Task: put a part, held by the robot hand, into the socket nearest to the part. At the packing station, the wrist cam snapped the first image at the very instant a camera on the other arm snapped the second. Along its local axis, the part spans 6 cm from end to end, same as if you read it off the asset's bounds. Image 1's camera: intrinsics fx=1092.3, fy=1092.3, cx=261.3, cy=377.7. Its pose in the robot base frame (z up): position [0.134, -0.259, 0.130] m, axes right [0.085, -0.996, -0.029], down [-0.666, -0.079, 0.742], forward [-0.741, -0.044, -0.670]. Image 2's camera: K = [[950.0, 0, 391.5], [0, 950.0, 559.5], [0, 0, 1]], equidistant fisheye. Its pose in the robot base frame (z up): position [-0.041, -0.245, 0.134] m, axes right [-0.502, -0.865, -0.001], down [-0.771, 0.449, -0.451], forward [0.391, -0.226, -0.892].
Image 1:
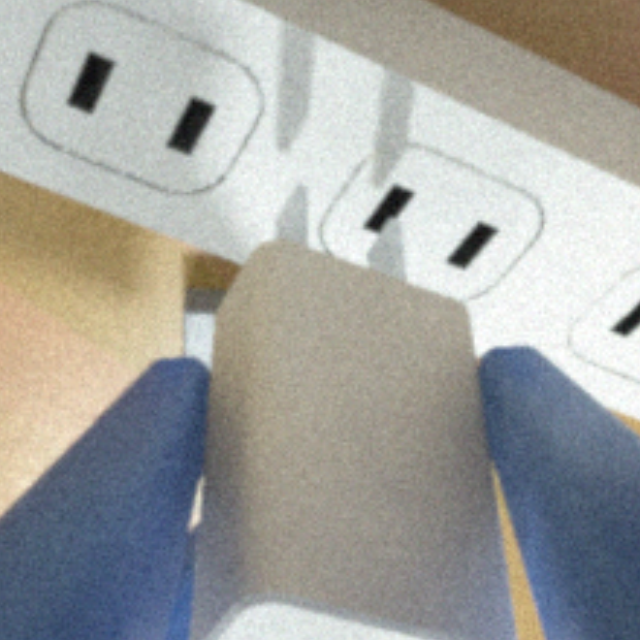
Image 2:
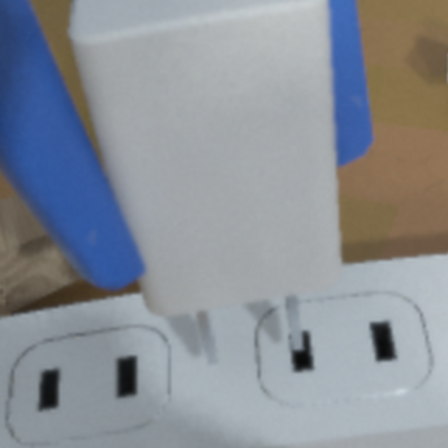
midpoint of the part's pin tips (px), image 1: (338, 218)
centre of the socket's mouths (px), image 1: (430, 228)
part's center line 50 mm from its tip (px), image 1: (349, 567)
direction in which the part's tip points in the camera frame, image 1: [0.02, -0.74, 0.67]
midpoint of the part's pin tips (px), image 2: (253, 342)
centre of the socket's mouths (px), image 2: (342, 345)
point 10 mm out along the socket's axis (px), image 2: (339, 302)
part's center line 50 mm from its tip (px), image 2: (206, 61)
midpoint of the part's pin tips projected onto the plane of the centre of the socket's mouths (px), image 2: (257, 361)
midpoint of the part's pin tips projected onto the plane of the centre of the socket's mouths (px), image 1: (337, 195)
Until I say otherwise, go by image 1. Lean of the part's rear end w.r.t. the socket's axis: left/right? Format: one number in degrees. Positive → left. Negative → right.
-0.2
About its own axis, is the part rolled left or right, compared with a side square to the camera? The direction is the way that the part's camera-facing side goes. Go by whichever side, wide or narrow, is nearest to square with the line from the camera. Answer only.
right
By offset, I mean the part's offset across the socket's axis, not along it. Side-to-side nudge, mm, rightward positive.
11.4 mm
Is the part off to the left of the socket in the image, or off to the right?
It's off to the left.
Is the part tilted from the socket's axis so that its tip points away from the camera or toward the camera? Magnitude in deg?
toward, 0.2°
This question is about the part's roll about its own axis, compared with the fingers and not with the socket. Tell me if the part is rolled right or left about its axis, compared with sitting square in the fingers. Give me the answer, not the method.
right
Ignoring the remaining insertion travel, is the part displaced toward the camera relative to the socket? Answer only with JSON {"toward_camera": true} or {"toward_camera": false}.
{"toward_camera": true}
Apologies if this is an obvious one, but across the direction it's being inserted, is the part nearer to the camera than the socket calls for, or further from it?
nearer
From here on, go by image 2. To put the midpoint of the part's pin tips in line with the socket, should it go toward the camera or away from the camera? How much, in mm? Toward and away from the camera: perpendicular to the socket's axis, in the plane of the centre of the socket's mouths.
away, 0.8 mm
